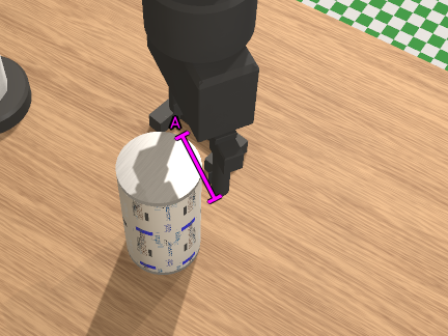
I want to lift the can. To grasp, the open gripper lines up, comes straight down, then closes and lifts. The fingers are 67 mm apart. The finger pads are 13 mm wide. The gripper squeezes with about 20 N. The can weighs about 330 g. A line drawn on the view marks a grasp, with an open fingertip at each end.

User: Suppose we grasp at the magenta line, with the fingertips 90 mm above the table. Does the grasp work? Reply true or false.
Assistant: false
